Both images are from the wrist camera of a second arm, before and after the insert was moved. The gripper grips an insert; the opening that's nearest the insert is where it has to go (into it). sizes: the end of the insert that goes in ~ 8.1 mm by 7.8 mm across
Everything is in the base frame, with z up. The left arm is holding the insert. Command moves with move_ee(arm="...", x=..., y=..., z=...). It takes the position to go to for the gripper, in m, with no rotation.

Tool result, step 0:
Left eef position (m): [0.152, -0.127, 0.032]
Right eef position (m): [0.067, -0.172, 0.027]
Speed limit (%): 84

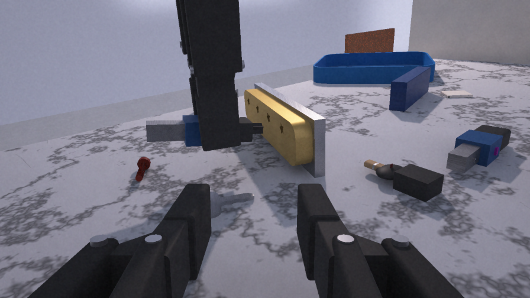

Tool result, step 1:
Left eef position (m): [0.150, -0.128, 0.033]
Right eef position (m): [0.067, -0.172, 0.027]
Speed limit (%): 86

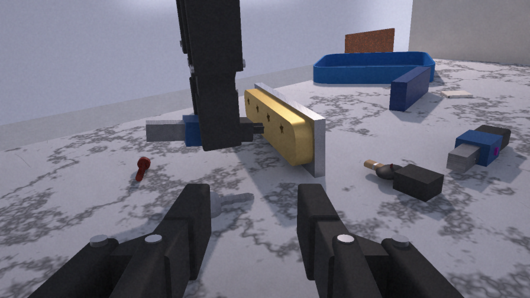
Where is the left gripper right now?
[0.150, -0.128, 0.033]
